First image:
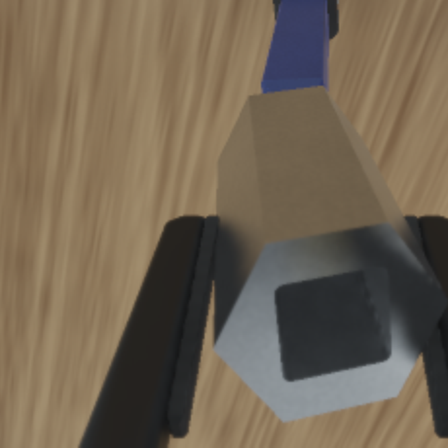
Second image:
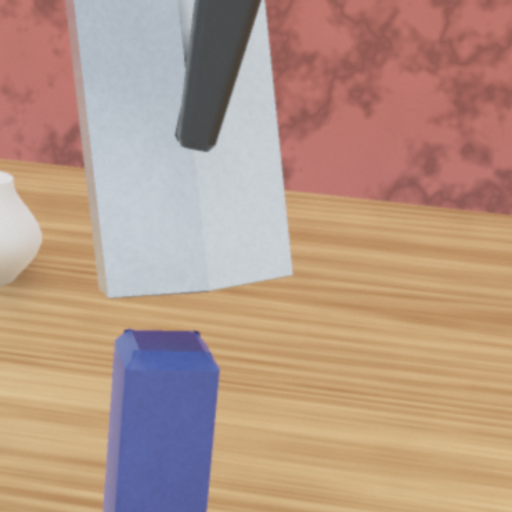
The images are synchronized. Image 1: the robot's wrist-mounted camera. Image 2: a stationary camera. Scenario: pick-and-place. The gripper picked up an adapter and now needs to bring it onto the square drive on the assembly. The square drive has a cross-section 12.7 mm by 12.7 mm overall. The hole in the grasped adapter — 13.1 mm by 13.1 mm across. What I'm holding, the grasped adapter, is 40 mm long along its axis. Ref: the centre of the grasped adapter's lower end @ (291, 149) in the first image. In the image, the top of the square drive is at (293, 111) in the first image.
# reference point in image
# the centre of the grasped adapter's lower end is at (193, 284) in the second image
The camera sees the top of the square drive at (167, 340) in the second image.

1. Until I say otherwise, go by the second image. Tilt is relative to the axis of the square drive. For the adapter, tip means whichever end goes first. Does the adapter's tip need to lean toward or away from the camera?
It needs to lean away from the camera.
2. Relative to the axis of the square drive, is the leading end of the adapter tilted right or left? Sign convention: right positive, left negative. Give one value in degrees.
11
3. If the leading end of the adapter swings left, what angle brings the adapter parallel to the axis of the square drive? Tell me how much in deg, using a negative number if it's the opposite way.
11
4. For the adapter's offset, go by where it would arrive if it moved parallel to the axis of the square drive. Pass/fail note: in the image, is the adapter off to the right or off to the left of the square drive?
Off to the right
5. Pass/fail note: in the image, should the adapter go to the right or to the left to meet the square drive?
To the left
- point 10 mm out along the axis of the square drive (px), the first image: (289, 143)
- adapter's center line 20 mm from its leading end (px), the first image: (307, 214)
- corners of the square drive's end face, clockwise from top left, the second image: (123, 327), (199, 329), (212, 354), (133, 352)
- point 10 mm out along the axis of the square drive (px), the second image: (173, 268)
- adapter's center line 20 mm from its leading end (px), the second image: (176, 133)
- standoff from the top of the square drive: 8.0 mm
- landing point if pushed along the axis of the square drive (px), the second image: (188, 341)
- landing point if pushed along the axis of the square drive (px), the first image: (294, 123)
